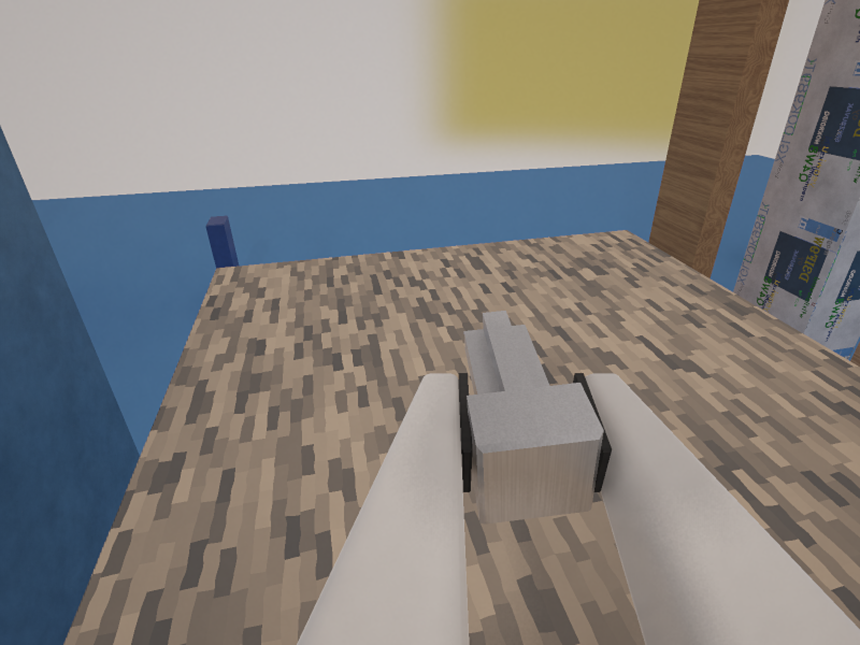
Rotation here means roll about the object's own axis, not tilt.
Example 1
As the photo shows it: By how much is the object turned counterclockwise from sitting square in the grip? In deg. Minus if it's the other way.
4
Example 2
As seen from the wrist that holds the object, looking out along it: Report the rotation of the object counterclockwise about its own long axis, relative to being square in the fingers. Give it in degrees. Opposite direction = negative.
4
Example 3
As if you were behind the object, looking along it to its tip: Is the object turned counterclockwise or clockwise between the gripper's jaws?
counterclockwise
